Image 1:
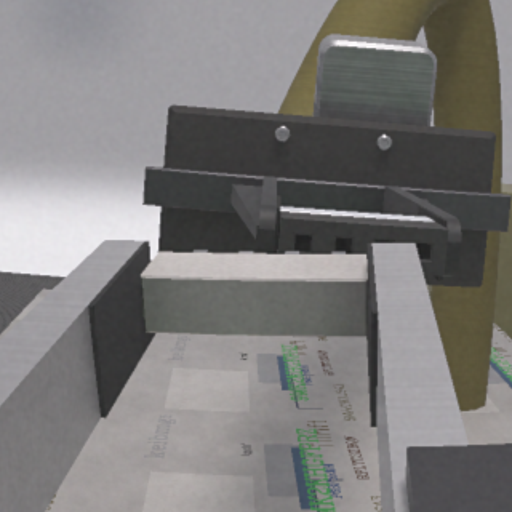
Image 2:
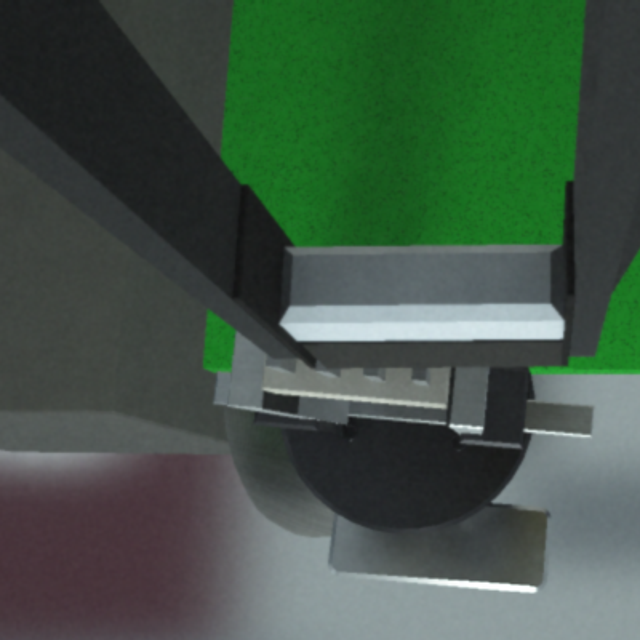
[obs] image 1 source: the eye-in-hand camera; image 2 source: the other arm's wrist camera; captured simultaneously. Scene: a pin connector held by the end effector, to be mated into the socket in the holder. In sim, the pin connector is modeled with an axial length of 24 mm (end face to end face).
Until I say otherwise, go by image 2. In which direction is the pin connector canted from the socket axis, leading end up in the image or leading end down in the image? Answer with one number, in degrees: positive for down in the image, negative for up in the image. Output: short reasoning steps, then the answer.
Leading end at (346,366)
20 mm back along its center line: (362,376)
If it were straight, that would be at (370,391)
The difference has a component of 15.2 px up in the image
At about 5.18 px/mm, that's 15.2 / 5.18 = 2.9 mm
Its tail end leans asin(2.9 / 20) = 8° that way, so its leading end points down in the image
So: 8
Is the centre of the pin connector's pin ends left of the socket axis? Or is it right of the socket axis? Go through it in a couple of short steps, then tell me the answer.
Leading end at (346,366), socket at (444,335)
Gap along the axis ≈ 19.0 mm
Pushed straight in, it lands at (316,335)
Its miss has a component of 127.3 px left
Scale that way ≈ 6.91 px/mm
Offset = 127.3 / 6.91 = 18.4 mm
So: left
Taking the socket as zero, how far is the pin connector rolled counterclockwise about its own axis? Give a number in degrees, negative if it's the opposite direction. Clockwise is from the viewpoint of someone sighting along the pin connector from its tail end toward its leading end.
5
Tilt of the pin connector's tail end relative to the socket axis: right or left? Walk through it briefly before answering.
Leading end at (346,366)
20 mm back along its center line: (362,376)
If it were straight, that would be at (370,391)
The difference has a component of 8.5 px left
At about 5.29 px/mm, that's 8.5 / 5.29 = 1.6 mm
Its tail end leans asin(1.6 / 20) = 5° that way, so its leading end points right
So: left
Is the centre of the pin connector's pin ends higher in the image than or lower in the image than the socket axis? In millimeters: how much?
higher, 0.1 mm
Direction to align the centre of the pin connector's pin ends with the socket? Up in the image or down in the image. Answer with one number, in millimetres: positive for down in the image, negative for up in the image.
0.1
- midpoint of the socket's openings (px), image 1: (363,247)
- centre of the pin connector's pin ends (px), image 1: (269,257)
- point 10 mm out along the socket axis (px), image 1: (369,255)
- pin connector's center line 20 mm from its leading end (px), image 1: (256,297)
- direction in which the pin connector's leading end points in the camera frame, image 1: [0.00, -0.14, 0.99]
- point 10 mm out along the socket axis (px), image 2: (451,352)
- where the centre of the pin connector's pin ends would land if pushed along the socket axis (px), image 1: (270,242)
